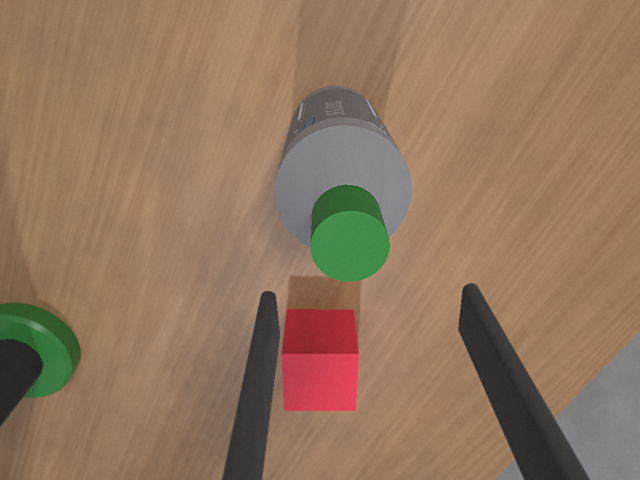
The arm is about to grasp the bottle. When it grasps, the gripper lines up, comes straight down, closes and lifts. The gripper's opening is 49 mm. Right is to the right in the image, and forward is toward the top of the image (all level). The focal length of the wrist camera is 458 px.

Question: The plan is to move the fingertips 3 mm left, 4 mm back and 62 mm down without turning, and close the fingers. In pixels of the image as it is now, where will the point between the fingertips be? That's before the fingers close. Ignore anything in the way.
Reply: (345, 228)

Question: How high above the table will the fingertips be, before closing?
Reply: 155 mm

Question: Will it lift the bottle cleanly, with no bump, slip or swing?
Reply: Yes

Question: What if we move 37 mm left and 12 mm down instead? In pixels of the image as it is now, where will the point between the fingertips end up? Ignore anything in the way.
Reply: (240, 287)

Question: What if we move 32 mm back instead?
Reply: (363, 399)

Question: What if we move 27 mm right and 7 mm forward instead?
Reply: (472, 287)

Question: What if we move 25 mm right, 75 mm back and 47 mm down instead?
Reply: (407, 391)
